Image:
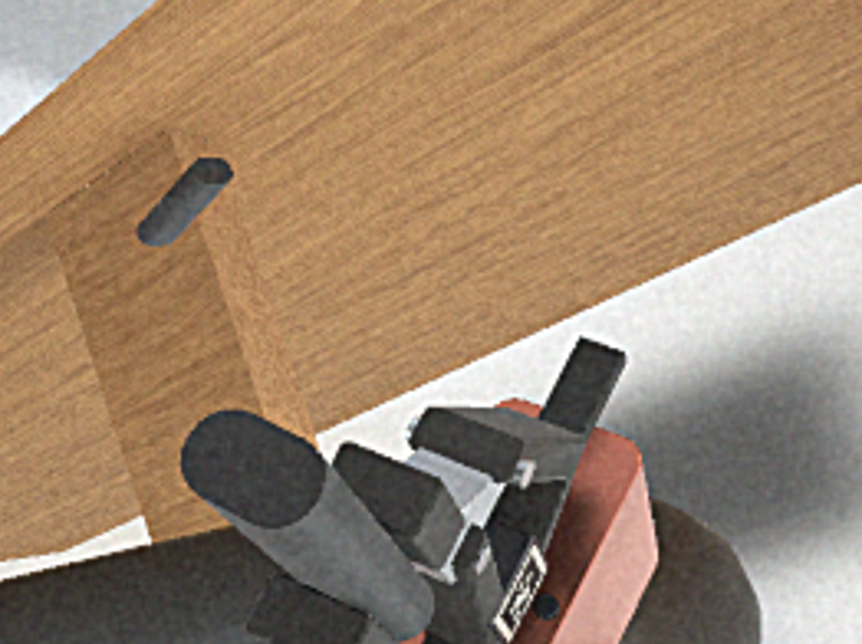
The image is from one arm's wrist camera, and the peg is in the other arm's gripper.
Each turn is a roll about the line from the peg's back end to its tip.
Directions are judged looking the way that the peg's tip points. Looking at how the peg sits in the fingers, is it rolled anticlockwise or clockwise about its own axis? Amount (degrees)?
3 degrees anticlockwise
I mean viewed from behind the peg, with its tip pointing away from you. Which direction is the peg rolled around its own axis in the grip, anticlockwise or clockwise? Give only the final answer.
anticlockwise
